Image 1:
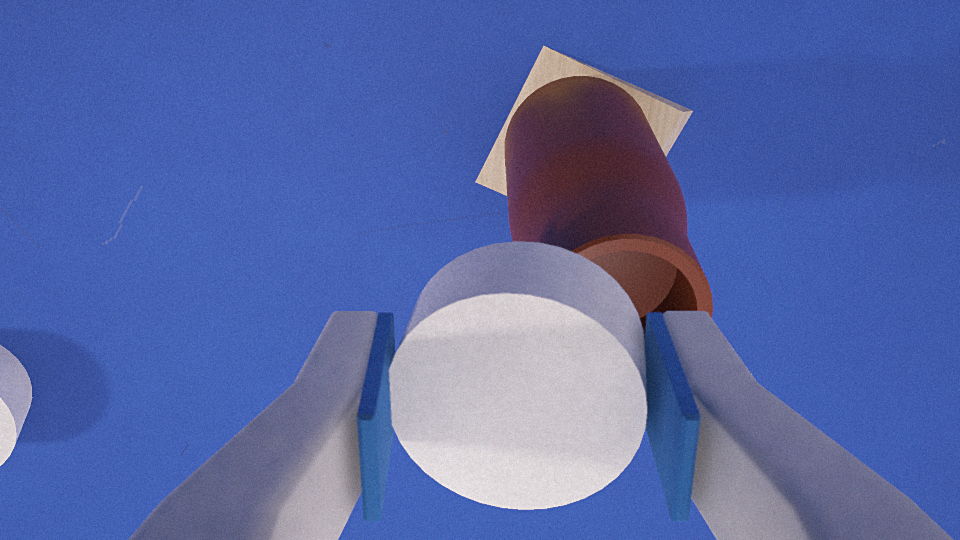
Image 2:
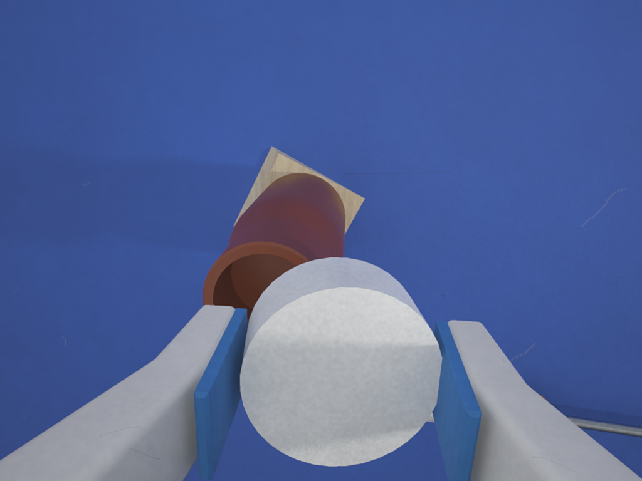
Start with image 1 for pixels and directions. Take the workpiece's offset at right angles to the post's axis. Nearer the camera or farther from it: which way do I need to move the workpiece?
Farther from it.
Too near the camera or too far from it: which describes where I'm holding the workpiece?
Too near the camera.
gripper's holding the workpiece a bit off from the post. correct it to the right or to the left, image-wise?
to the right
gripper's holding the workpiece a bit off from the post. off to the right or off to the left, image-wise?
to the left
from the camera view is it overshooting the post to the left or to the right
to the left
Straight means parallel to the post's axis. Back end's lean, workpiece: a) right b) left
b
